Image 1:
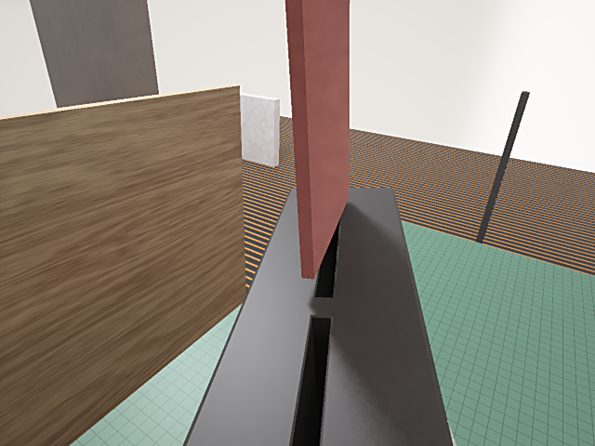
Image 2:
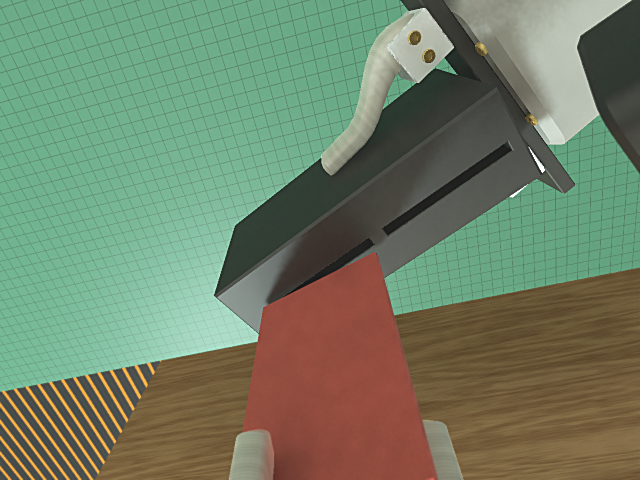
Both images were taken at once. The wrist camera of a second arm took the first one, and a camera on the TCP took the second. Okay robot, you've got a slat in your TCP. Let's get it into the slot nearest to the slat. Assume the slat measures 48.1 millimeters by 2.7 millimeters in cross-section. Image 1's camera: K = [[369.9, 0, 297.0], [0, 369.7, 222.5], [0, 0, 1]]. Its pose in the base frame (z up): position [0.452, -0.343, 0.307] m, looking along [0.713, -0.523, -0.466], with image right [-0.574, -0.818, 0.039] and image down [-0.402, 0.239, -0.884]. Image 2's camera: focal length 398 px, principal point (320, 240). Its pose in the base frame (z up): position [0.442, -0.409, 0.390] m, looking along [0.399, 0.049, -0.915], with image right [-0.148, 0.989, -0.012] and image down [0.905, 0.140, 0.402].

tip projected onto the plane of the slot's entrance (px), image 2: (318, 278)
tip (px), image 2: (318, 282)
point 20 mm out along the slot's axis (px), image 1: (329, 164)
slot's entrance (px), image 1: (331, 237)
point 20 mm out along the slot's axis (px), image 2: (321, 312)
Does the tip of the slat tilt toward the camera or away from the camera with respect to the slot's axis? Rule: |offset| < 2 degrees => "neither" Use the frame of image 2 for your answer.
neither
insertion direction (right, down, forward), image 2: [-0.05, -0.47, 0.88]
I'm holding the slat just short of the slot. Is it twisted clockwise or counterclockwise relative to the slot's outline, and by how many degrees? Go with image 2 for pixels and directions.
Clockwise, 7 degrees.
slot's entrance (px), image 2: (318, 278)
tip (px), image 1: (330, 228)
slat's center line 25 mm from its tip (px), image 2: (319, 329)
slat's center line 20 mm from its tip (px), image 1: (329, 152)
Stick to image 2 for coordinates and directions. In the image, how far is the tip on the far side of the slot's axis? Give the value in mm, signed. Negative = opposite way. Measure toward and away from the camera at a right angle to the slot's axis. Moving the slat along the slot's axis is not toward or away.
0.1
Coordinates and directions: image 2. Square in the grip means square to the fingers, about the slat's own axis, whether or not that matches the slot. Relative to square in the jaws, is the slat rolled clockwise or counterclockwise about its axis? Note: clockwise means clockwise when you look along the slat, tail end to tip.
counterclockwise
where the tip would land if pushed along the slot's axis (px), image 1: (330, 237)
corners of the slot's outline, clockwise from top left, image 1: (330, 199), (341, 199), (333, 296), (315, 296)
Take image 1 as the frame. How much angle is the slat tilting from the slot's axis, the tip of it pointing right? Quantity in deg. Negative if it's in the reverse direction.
0
